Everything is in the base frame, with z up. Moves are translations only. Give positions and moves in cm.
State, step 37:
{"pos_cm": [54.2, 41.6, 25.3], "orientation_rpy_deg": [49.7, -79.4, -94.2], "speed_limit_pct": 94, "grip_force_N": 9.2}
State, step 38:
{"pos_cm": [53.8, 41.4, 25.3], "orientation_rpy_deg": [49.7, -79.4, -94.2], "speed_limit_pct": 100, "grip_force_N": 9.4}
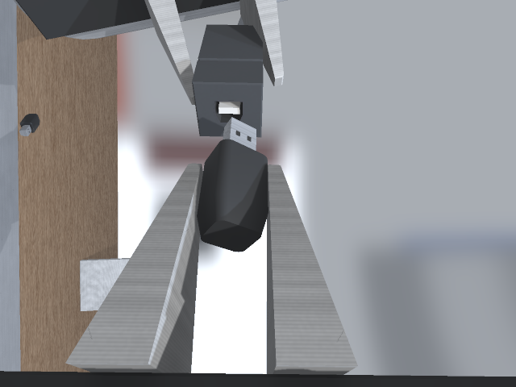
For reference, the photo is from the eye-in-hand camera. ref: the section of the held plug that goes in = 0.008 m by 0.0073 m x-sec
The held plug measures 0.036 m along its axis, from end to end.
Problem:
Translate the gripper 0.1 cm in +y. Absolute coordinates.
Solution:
[53.8, 41.5, 25.3]
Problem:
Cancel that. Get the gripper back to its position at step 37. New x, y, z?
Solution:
[54.2, 41.6, 25.3]
